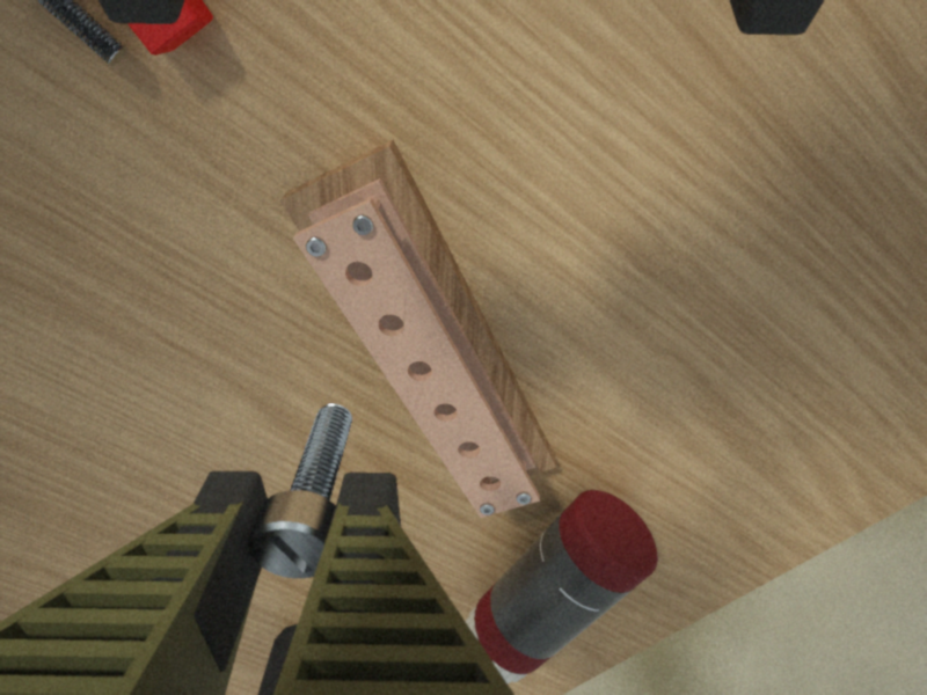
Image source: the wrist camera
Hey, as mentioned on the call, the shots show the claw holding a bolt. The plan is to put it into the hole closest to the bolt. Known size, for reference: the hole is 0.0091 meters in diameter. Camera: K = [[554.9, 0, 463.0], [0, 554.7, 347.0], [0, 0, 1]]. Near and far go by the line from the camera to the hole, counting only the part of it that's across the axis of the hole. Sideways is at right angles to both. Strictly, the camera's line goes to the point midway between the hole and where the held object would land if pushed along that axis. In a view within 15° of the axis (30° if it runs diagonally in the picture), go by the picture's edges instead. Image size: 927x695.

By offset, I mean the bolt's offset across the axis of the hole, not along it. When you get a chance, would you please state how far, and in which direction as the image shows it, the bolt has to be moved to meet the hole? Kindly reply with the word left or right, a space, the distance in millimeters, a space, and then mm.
left 6.5 mm
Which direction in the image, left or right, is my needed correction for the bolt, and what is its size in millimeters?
Left, 6.5 mm
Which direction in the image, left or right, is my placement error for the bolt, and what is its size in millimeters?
Right, 6.5 mm
